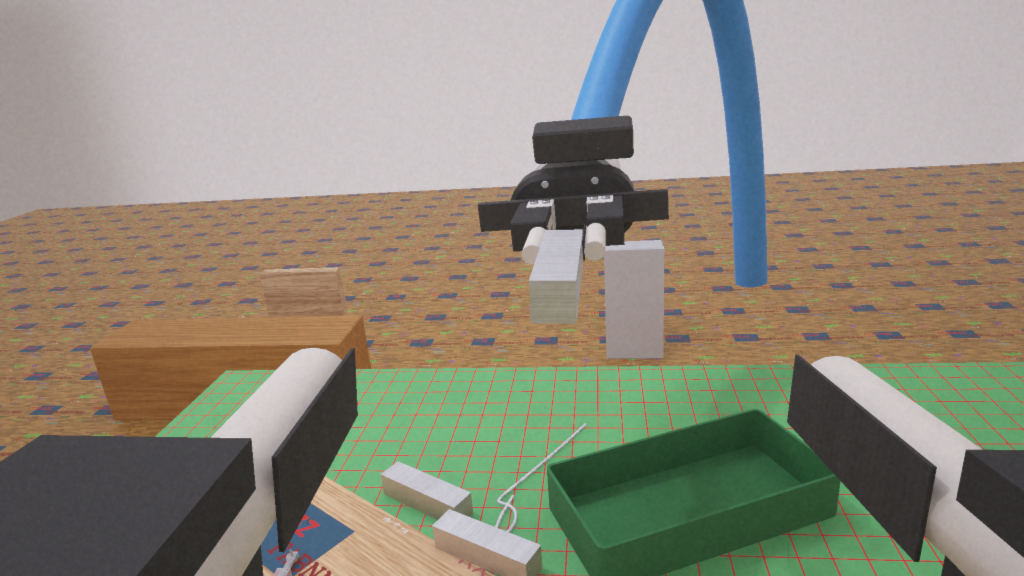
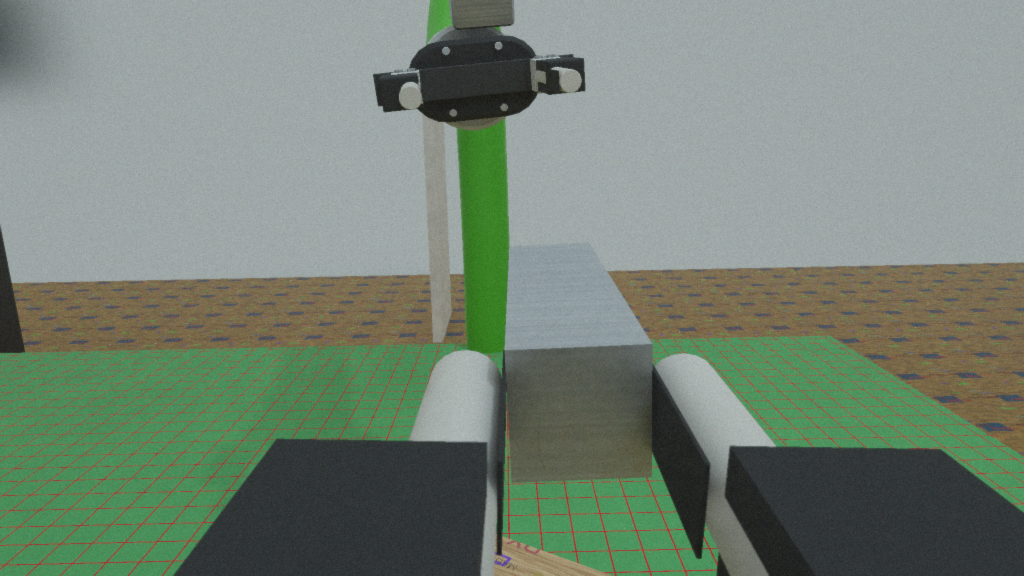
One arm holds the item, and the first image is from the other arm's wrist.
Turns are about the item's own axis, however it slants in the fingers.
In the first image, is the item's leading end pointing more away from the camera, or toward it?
toward
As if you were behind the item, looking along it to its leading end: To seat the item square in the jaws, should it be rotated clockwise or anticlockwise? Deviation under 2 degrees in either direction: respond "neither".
clockwise
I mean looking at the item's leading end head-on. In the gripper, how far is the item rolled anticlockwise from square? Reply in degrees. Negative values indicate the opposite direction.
-4
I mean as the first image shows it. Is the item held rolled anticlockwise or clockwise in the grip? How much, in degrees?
clockwise, 4 degrees
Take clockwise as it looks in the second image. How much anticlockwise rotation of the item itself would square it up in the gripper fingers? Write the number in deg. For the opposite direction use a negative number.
-4
